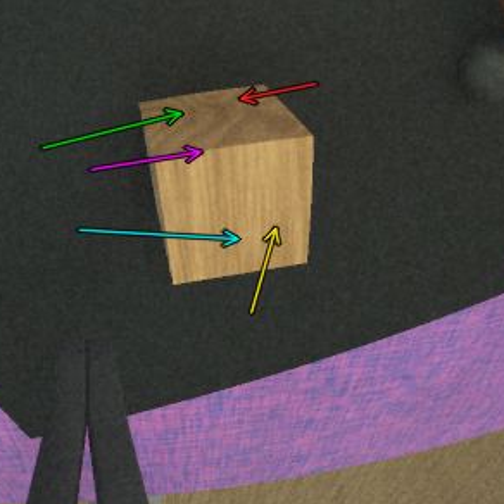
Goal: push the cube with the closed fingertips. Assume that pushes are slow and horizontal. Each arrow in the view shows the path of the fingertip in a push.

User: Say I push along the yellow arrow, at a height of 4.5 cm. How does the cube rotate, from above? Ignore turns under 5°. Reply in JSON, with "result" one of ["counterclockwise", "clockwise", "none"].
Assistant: {"result": "counterclockwise"}
